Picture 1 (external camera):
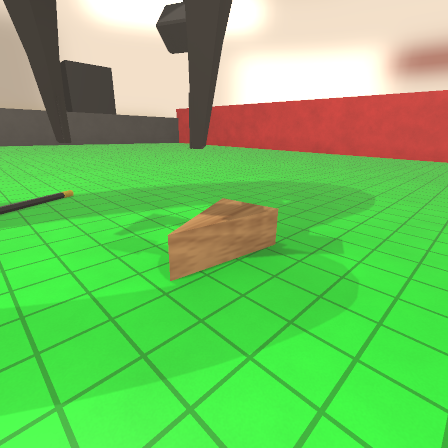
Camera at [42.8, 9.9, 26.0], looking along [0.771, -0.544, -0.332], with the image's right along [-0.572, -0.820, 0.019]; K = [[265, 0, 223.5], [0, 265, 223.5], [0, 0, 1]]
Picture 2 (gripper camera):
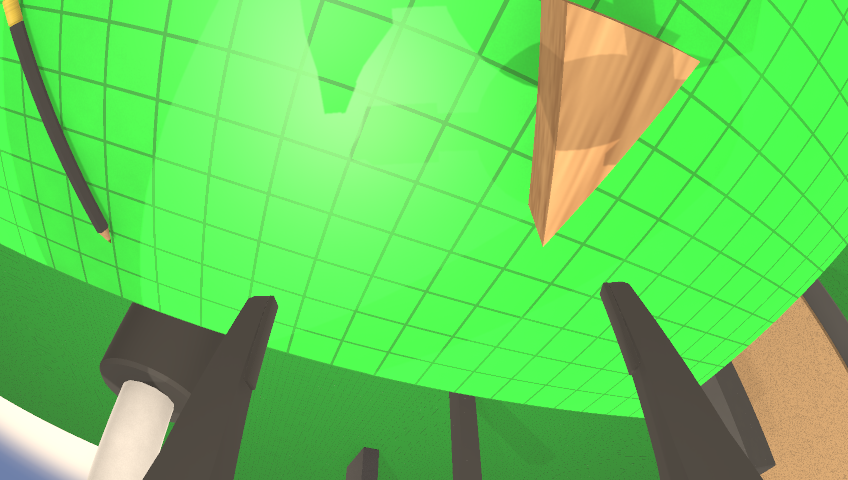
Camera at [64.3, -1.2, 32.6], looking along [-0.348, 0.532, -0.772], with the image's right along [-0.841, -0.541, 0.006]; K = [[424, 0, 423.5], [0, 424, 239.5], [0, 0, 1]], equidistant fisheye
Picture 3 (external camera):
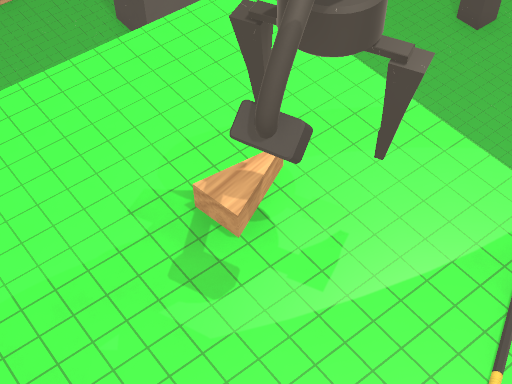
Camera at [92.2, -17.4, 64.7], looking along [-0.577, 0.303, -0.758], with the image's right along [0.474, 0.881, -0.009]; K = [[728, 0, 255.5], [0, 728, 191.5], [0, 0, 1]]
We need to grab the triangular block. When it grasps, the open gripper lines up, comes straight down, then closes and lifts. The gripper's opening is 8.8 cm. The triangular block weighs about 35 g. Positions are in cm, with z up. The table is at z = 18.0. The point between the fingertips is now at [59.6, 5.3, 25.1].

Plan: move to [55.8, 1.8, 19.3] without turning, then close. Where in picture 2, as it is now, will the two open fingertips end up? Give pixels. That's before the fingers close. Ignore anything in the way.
[456, 162] and [673, 161]

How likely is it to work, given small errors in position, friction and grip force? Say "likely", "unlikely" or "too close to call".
likely

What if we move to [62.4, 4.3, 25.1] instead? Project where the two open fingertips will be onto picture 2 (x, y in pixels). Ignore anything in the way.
[190, 234] and [557, 218]

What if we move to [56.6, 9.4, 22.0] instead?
[332, 329] and [550, 320]

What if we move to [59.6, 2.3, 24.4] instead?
[325, 206] and [672, 195]

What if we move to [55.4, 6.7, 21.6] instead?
[391, 293] and [614, 282]
